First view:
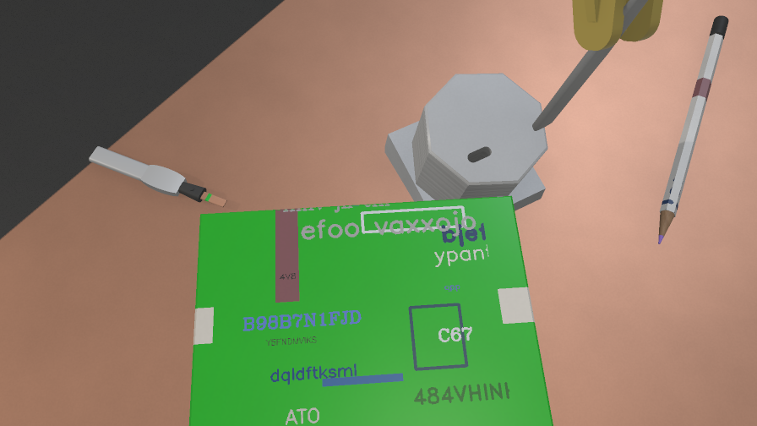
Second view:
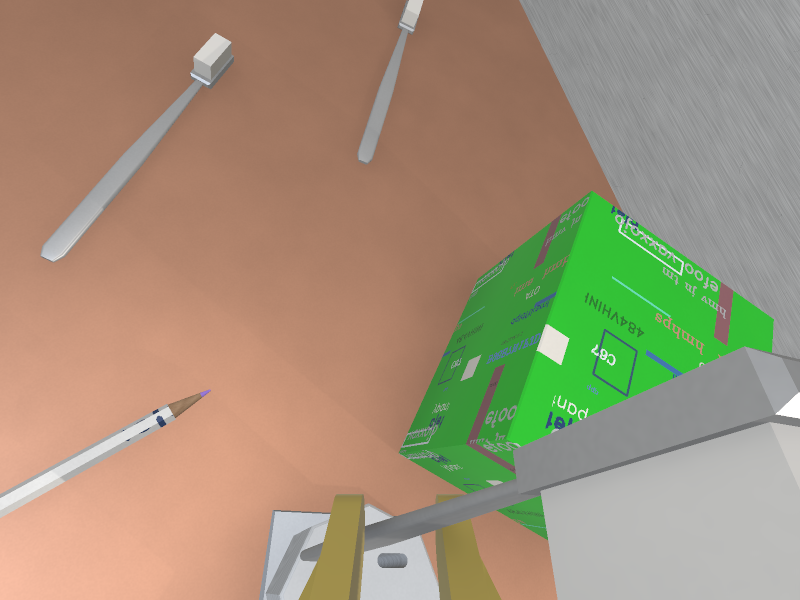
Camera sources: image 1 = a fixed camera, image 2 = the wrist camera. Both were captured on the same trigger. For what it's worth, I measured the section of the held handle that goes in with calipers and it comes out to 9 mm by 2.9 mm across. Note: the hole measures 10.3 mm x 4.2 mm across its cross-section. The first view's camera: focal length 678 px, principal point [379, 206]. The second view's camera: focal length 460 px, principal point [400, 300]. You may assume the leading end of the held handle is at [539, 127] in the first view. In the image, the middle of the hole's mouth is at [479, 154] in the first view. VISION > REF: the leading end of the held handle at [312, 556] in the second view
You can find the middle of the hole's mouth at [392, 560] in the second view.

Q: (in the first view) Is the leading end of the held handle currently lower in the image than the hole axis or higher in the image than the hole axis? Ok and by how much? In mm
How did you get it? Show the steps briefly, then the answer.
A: Leading end at [539, 127], hole at [479, 154]
Gap along the axis ≈ 2.7 mm
Pushed straight in, it lands at [537, 130]
Its miss has a component of 26.7 px up in the image
Scale that way ≈ 2.36 px/mm
Offset = 26.7 / 2.36 = 11.3 mm
Answer: Higher, 11.3 mm
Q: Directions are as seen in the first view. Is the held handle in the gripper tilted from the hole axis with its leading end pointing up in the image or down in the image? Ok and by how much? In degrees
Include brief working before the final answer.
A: Leading end at [539, 127]
50 mm back along its center line: [587, 65]
If it were straight, that would be at [588, 62]
The difference has a component of 3.4 px down in the image
At about 2.77 px/mm, that's 3.4 / 2.77 = 1.2 mm
Its back end leans asin(1.2 / 50) = 1° that way, so its leading end points up in the image
Answer: Up, 1 deg
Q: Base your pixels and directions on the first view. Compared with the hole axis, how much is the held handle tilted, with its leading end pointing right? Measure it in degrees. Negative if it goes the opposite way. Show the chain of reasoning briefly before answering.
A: Leading end at [539, 127]
50 mm back along its center line: [587, 65]
If it were straight, that would be at [588, 62]
The difference has a component of 1.2 px left
At about 3.02 px/mm, that's 1.2 / 3.02 = 0.4 mm
Its back end leans asin(0.4 / 50) = 0° that way
Answer: 0
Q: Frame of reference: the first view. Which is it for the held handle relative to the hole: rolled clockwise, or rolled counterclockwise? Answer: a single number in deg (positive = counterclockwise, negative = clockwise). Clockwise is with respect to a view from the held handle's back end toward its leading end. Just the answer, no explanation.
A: 0
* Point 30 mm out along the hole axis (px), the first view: [499, 121]
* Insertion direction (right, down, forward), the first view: [-0.09, 0.31, 0.95]
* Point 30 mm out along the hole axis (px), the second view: [430, 555]
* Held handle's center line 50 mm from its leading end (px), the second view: [362, 540]
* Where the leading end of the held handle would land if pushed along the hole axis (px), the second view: [310, 556]
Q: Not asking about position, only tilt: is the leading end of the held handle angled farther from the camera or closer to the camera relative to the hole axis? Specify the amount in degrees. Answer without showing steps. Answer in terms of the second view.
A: Closer, 1 deg
